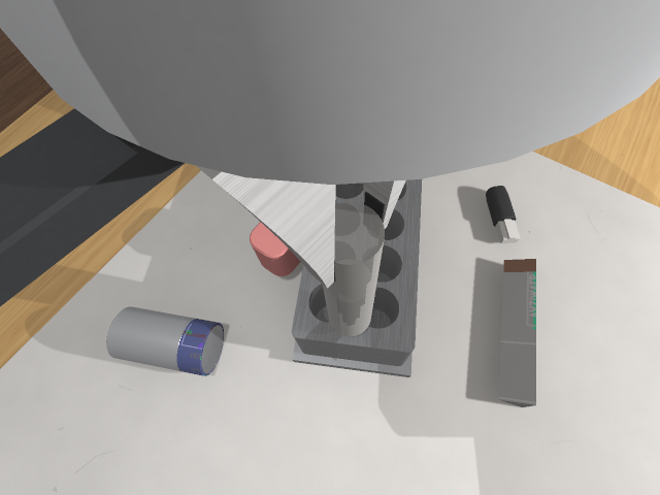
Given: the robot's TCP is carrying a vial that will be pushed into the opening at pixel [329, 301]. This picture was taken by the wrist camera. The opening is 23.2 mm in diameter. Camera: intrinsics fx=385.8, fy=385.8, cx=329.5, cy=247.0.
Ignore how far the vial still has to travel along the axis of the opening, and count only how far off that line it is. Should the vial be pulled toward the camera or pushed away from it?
pushed

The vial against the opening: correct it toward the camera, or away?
away

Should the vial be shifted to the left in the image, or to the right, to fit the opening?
It should be shifted to the left.

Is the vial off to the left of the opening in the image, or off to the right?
It's off to the right.
